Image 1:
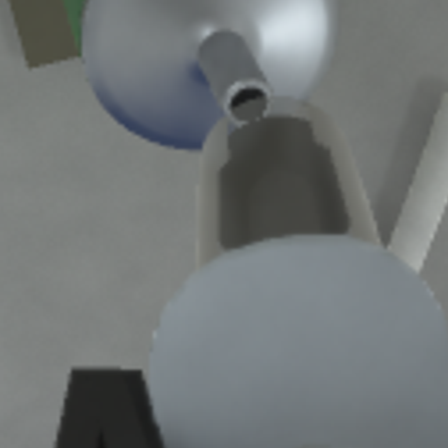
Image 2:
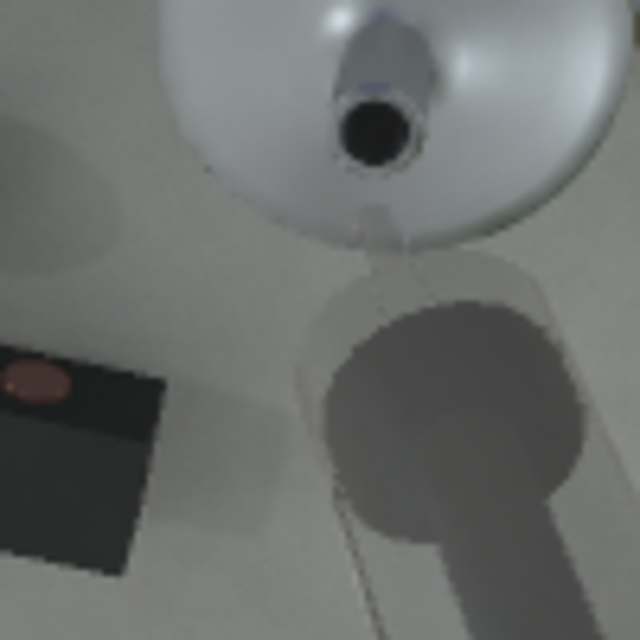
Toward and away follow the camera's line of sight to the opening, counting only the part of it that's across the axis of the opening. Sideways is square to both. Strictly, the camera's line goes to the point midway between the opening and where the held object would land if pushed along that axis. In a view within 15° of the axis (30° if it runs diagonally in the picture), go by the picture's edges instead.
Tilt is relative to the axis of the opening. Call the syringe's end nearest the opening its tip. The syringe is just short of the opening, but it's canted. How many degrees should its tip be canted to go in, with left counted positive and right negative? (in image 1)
+5.7°
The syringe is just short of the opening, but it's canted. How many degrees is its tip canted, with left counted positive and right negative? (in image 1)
-5.7°
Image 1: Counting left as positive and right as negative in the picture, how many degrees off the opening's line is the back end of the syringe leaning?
5.7°
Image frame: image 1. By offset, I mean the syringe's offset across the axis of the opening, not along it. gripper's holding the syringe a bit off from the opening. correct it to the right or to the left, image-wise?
to the left
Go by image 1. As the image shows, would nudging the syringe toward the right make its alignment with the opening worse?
Yes
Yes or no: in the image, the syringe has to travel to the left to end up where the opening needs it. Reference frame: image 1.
Yes
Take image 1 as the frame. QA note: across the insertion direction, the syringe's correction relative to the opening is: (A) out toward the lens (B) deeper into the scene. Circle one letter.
B
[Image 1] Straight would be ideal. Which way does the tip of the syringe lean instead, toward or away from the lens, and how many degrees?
Away from the lens, 18.5°
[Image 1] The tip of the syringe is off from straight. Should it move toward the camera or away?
toward
